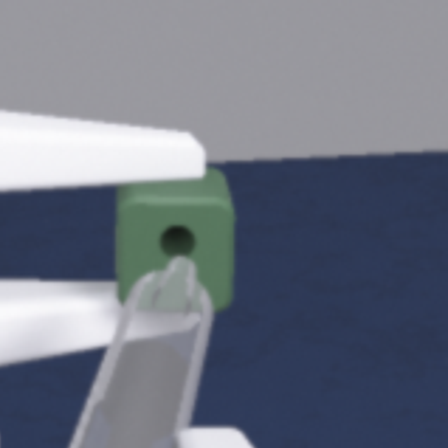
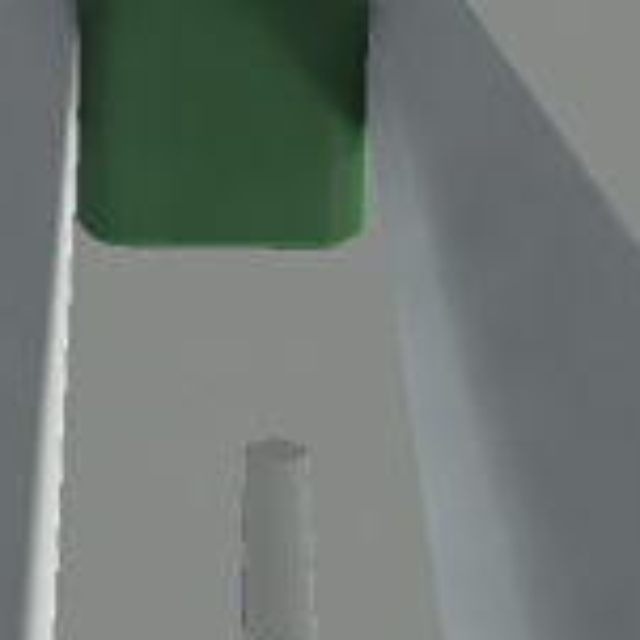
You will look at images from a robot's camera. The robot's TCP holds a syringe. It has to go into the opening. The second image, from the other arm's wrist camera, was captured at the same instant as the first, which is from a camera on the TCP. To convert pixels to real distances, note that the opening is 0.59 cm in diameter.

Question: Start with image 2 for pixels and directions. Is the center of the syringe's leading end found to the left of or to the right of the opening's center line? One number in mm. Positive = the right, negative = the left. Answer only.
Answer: +2.1
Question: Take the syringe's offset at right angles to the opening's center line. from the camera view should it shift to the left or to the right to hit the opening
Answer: to the left
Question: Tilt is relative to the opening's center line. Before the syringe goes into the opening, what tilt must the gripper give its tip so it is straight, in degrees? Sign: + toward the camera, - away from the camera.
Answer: +7.9°
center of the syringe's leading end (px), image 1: [181, 270]
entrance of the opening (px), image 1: [177, 242]
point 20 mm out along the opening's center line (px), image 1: [183, 284]
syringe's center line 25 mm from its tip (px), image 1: [163, 329]
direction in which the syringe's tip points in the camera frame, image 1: [0.23, -0.20, 0.95]
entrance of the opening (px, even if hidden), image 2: [252, 193]
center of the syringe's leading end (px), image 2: [276, 451]
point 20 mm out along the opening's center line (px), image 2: [247, 454]
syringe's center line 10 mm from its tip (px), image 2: [277, 589]
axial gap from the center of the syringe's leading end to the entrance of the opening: 19.5 mm
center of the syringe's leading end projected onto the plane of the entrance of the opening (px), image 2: [280, 196]
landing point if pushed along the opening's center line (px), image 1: [175, 230]
